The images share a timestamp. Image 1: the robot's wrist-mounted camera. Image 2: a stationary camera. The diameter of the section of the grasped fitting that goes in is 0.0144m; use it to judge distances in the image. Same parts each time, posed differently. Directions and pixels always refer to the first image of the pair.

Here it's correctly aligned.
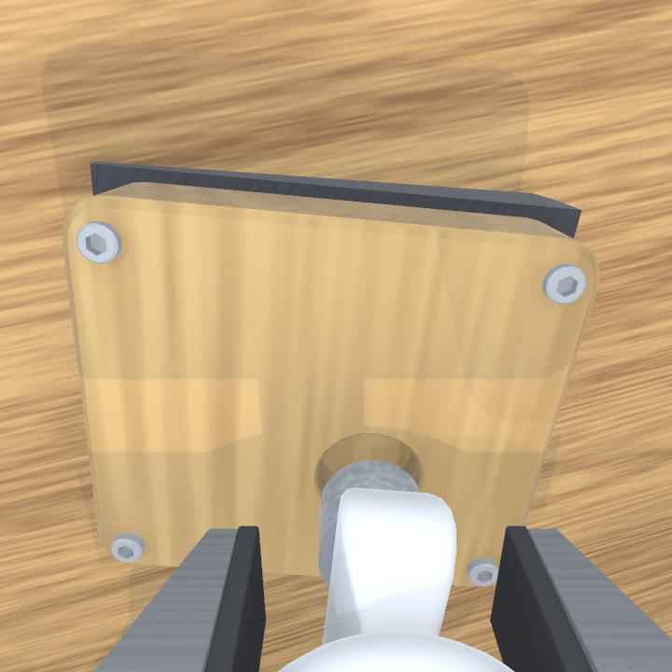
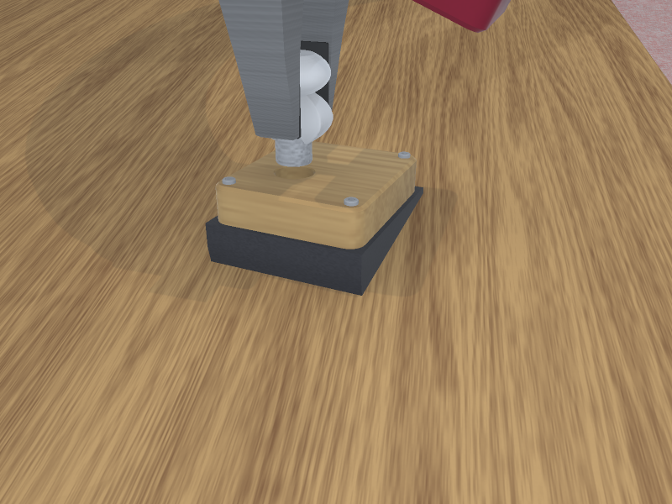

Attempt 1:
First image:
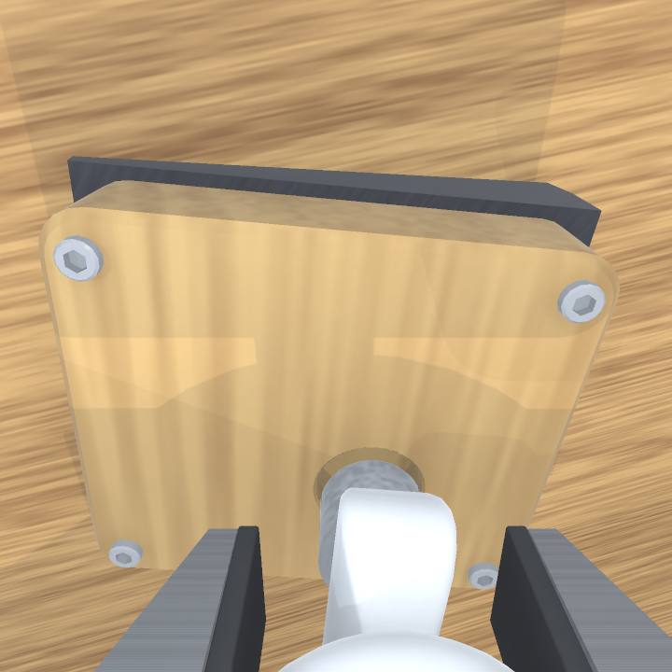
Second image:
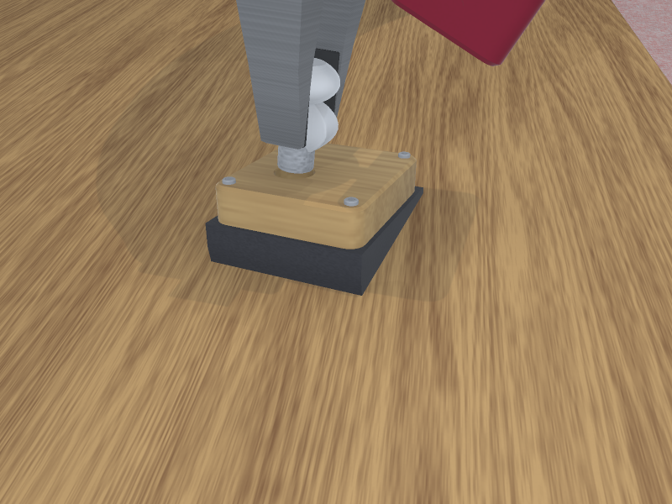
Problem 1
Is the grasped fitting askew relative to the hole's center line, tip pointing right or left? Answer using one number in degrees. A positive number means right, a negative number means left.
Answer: -1

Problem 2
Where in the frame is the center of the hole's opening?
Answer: (369, 490)

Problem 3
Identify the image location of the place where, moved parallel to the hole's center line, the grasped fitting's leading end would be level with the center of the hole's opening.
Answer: (369, 487)

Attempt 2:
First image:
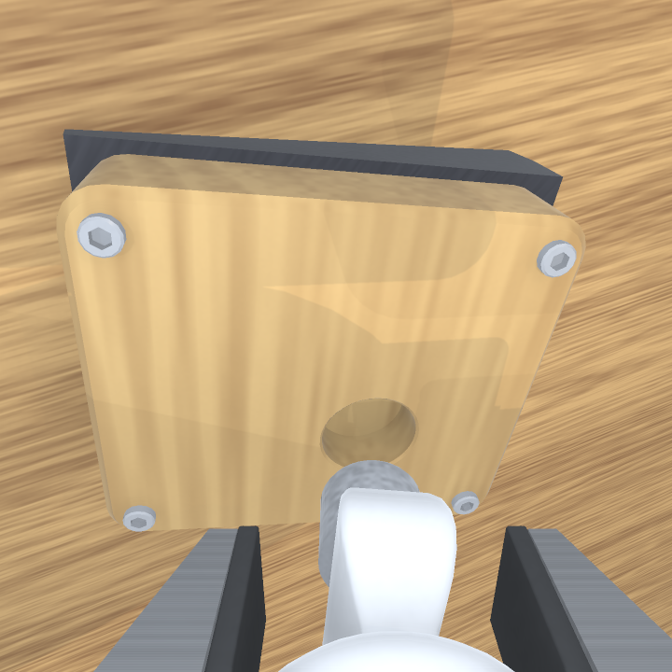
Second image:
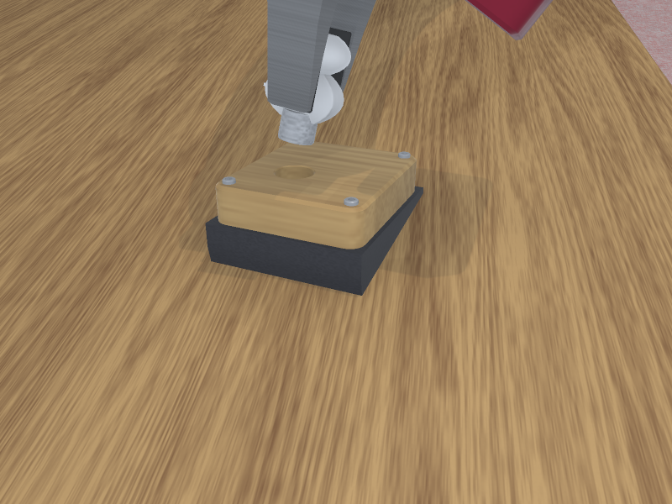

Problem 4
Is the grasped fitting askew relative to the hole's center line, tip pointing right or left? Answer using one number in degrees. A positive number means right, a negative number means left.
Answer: +6

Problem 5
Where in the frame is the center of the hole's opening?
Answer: (369, 437)

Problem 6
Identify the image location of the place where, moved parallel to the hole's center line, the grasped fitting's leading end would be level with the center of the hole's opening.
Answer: (355, 439)
